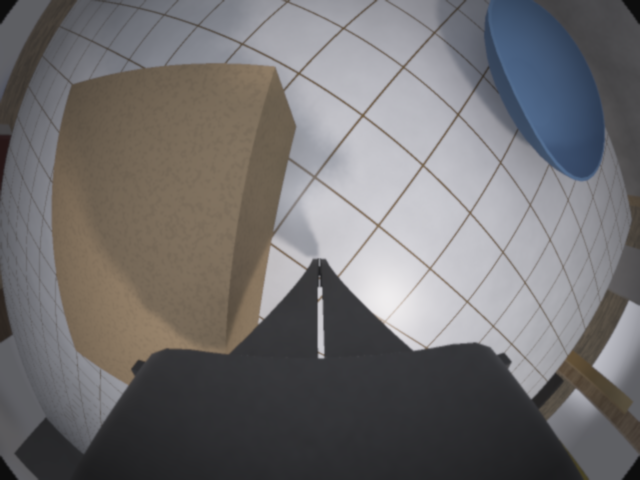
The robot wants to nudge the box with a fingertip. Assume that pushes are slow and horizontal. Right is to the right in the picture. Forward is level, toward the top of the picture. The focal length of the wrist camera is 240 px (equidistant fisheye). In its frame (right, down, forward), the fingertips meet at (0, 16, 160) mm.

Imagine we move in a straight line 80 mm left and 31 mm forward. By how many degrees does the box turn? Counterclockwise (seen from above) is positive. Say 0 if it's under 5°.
13
